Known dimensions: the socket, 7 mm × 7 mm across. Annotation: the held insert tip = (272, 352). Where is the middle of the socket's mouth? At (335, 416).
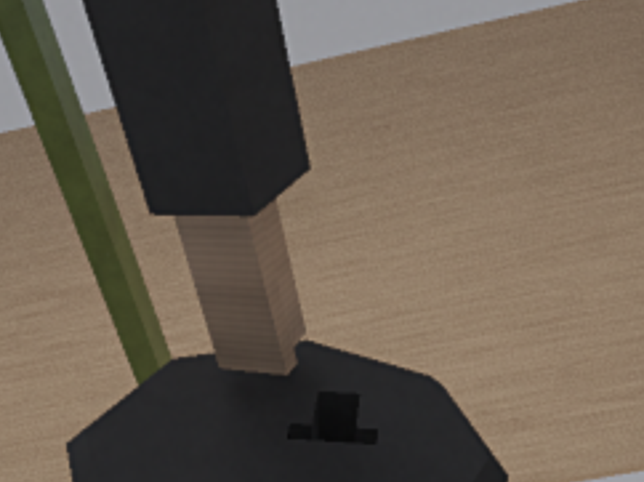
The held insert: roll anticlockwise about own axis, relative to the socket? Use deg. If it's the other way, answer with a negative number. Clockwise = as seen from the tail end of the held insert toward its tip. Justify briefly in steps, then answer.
Across its tip, its midline runs from (239, 349) to (306, 355)
Matched to the socket, that would run from (234, 356) to (310, 347)
So it's rolled about 22° clockwise
Final answer: -22

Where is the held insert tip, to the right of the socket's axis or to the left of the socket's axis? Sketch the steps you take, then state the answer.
Tip at (272, 352), socket at (335, 416)
Gap along the axis ≈ 1.7 mm
Pushed straight in, it lands at (272, 369)
Its miss has a component of 62.7 px to the left
Scale that way ≈ 12.1 px/mm
Offset = 62.7 / 12.1 = 5.2 mm
Final answer: left

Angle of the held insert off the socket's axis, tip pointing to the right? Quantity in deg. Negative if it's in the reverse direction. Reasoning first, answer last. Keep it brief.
Tip at (272, 352)
20 mm back along its center line: (209, 107)
If it were straight, that would be at (267, 105)
The difference has a component of 58.6 px to the left
At about 14.14 px/mm, that's 58.6 / 14.14 = 4.1 mm
Its tail end leans asin(4.1 / 20) = 12° that way, so its tip points to the right
Final answer: 12

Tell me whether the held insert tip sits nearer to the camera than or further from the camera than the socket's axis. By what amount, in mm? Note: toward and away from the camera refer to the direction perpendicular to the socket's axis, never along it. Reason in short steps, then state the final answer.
Tip at (272, 352), socket at (335, 416)
Gap along the axis ≈ 1.7 mm
Pushed straight in, it lands at (272, 369)
Its miss has a component of 46.6 px further from the camera
Scale that way ≈ 6.68 px/mm
Offset = 46.6 / 6.68 = 7.0 mm
Final answer: further, 7.0 mm

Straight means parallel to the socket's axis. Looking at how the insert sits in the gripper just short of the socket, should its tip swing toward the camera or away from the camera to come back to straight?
Its tip should swing 2° away from the camera.

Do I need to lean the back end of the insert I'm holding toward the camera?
Yes.

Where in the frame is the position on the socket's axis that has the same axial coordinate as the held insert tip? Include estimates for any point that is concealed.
(336, 398)
